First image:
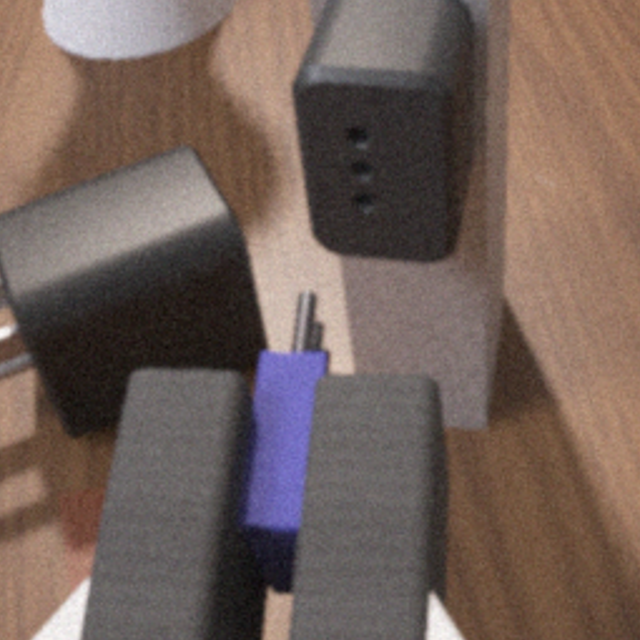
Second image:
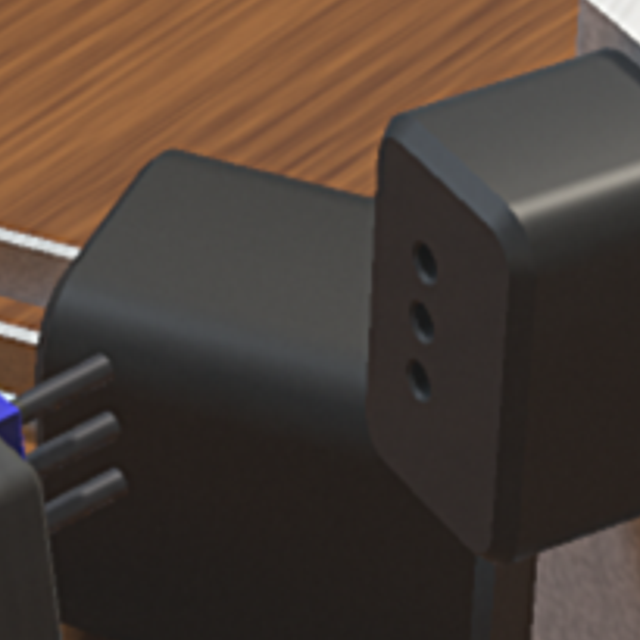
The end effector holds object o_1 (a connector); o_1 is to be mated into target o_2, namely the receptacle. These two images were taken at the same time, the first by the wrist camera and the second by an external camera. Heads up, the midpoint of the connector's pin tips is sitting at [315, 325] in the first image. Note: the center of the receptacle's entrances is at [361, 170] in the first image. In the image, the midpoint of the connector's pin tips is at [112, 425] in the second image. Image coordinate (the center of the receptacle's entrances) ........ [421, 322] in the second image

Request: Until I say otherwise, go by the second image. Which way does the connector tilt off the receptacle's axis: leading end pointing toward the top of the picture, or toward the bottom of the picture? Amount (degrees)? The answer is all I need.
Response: up, 8°
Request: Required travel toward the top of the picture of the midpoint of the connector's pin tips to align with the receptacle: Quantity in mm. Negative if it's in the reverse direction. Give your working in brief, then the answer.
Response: Leading end at [112, 425], receptacle at [421, 322]
Gap along the axis ≈ 24.4 mm
Pushed straight in, it lands at [421, 321]
Its miss has a component of 0.5 px toward the top of the picture
Scale that way ≈ 14.47 px/mm
Offset = 0.5 / 14.47 = 0.0 mm
Answer: 0.0
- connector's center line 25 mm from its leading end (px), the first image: [290, 548]
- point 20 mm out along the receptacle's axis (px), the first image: [325, 294]
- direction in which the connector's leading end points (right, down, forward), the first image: [0.00, -0.74, 0.67]
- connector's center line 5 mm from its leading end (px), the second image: [51, 456]
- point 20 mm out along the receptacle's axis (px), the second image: [169, 406]
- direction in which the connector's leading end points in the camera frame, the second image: [0.85, -0.41, 0.33]
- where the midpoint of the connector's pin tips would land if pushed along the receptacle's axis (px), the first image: [360, 170]
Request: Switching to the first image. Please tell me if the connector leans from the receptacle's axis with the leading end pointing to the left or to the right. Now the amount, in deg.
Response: left, 7°
